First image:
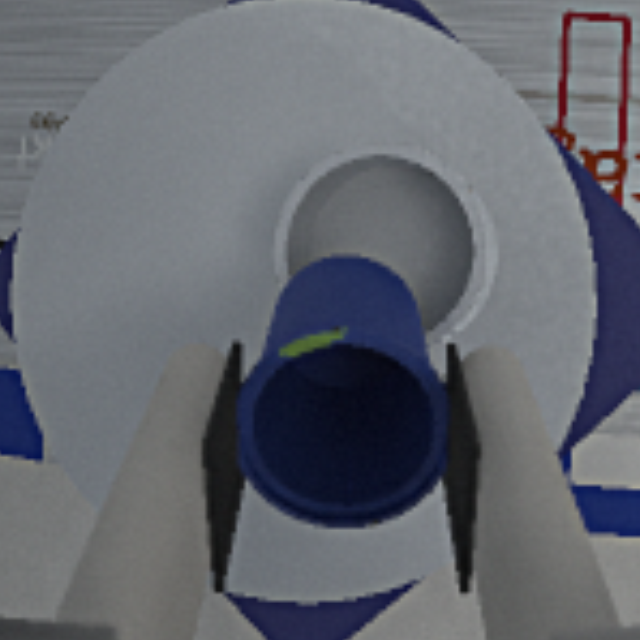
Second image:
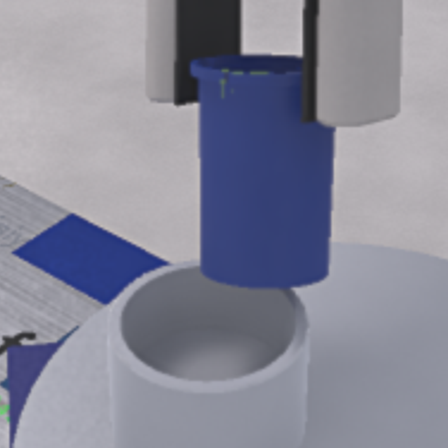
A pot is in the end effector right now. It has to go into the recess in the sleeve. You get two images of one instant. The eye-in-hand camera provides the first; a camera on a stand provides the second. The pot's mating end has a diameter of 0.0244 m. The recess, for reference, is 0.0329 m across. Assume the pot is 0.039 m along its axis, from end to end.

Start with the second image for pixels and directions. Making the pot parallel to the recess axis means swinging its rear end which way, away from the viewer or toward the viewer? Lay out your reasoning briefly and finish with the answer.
If it were straight, the pot would be seen about 52° from end-on
It's seen about 74° from end-on
Its rear end leans 74 - 52 = 22° away from the viewer, so its leading end points toward the viewer
Answer: Toward
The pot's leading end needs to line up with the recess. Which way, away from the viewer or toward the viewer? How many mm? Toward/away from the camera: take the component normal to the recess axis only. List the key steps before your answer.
Leading end at x=264, y=270, recess at x=208, y=320
Gap along the axis ≈ 5.5 mm
Pushed straight in, it lands at x=264, y=293
Its miss has a component of 27.4 px away from the viewer
Scale that way ≈ 3.42 px/mm
Offset = 27.4 / 3.42 = 8.0 mm
Answer: Toward, 8.0 mm
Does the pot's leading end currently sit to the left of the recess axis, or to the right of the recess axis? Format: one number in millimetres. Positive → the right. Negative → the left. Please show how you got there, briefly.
Leading end at x=264, y=270, recess at x=208, y=320
Gap along the axis ≈ 5.5 mm
Pushed straight in, it lands at x=264, y=293
Its miss has a component of 55.6 px to the right
Scale that way ≈ 5.29 px/mm
Offset = 55.6 / 5.29 = 10.5 mm
Answer: 10.5
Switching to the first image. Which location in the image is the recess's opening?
x=378, y=250
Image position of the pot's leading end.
x=346, y=325
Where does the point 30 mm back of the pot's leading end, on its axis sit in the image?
x=344, y=404
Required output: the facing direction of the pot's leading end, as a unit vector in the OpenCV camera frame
[-0.02, -0.31, 0.95]
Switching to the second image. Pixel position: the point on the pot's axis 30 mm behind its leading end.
x=267, y=113
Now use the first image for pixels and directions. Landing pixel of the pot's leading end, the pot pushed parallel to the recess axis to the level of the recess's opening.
x=353, y=323
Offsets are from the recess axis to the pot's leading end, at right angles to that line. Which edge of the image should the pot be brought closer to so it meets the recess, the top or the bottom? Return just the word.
top
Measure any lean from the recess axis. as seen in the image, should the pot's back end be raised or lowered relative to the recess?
it should be raised.
